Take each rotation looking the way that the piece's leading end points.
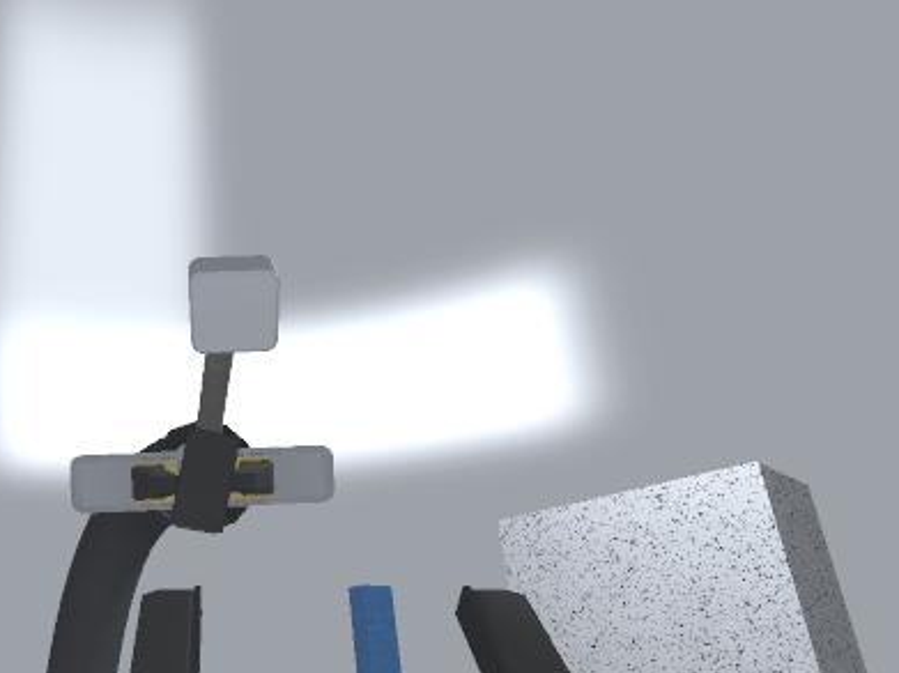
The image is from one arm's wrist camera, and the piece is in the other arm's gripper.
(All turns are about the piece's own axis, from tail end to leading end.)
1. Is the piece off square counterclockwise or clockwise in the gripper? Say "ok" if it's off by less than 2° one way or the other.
Counterclockwise

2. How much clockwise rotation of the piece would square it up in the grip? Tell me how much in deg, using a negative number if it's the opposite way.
+14
